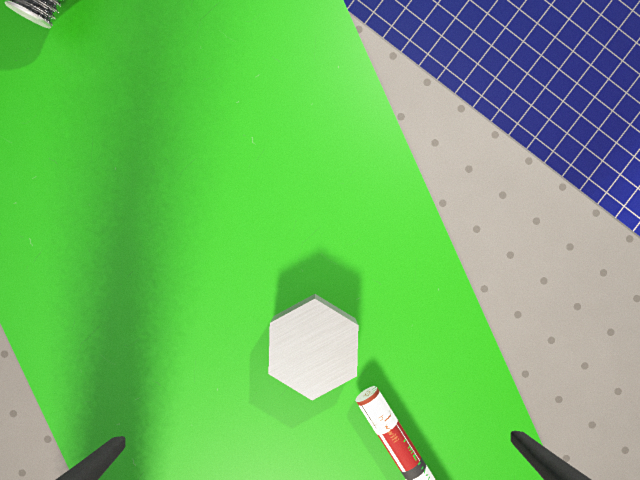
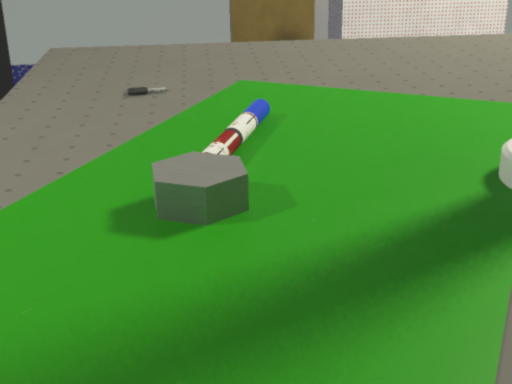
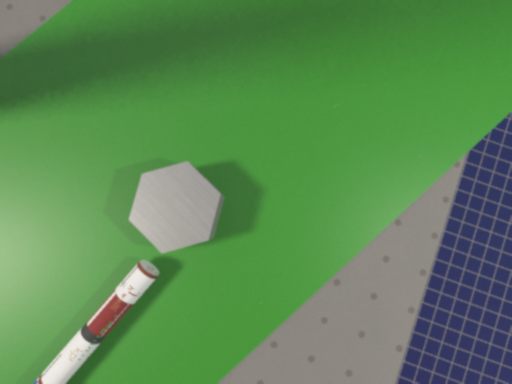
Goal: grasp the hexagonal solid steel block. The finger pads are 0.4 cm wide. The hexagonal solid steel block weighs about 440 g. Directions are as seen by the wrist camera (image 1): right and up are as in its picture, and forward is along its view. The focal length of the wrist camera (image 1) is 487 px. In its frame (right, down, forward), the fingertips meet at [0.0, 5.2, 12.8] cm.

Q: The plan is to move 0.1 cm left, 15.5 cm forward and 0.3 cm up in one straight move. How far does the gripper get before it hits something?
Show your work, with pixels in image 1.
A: Path of the gripper's tip: [318, 439] to [317, 325]
Height above the table: 18.8 cm to 3.3 cm
Nothing is in the way.
Answer: All the way
